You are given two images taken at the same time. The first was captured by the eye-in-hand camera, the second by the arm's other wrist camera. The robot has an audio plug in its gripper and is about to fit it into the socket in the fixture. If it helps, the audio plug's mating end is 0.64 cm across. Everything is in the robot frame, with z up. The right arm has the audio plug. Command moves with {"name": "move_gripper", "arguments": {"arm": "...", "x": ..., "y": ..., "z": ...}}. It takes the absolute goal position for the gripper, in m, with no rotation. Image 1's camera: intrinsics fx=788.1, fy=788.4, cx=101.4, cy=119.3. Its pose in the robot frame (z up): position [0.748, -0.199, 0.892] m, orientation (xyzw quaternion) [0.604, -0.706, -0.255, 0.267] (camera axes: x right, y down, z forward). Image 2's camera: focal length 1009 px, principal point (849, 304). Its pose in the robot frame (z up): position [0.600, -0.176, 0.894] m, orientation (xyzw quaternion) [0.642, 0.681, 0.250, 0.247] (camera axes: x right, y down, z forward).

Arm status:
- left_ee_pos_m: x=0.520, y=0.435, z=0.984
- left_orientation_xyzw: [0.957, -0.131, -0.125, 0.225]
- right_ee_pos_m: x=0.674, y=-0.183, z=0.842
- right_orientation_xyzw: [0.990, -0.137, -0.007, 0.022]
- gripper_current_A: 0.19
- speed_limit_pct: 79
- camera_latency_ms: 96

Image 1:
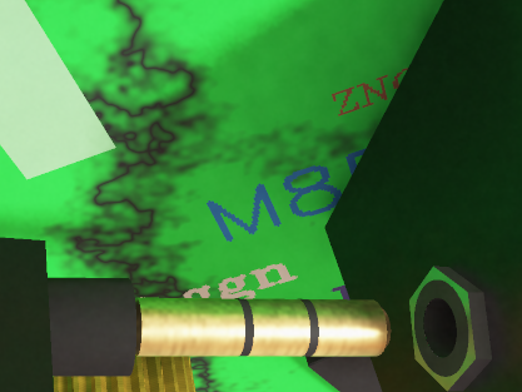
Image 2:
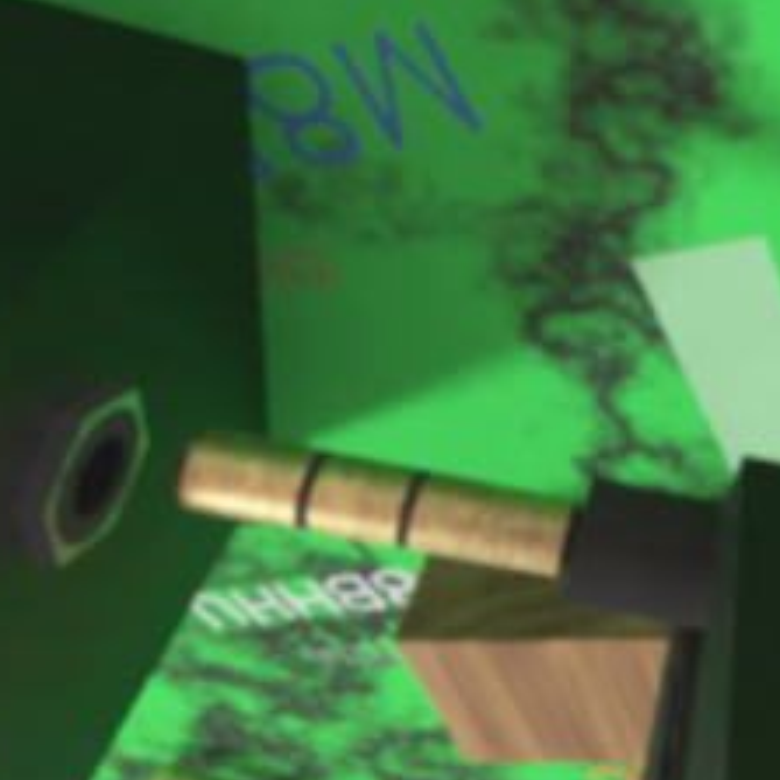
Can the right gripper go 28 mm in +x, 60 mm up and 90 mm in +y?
{"name": "move_gripper", "arguments": {"arm": "right", "x": 0.702, "y": -0.093, "z": 0.902}}
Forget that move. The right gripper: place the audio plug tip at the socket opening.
{"name": "move_gripper", "arguments": {"arm": "right", "x": 0.674, "y": -0.189, "z": 0.843}}
